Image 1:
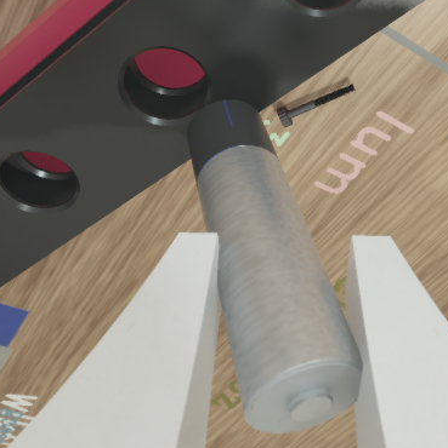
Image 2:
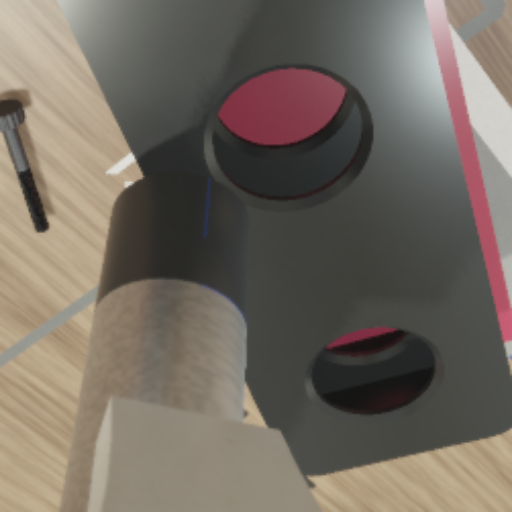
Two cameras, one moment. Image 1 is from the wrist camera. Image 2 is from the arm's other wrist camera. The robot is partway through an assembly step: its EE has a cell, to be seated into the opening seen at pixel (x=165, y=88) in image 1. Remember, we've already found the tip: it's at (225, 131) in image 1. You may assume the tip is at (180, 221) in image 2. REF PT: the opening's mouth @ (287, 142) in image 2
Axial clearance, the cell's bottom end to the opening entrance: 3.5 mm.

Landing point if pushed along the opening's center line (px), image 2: (180, 206)
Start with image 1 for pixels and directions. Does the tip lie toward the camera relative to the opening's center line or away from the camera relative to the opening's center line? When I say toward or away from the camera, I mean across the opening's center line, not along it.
Away
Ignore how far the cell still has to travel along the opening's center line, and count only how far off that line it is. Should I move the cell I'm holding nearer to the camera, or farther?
I should move it nearer.
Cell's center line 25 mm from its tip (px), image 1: (247, 203)
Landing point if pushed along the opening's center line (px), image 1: (225, 123)
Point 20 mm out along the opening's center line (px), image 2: (303, 234)
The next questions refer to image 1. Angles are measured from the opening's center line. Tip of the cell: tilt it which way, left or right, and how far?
11° to the right
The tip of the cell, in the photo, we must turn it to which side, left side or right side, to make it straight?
right
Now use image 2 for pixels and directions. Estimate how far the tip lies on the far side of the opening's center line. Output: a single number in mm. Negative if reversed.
8.5
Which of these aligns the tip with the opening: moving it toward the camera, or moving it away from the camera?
Toward
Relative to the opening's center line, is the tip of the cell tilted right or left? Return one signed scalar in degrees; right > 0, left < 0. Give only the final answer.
5
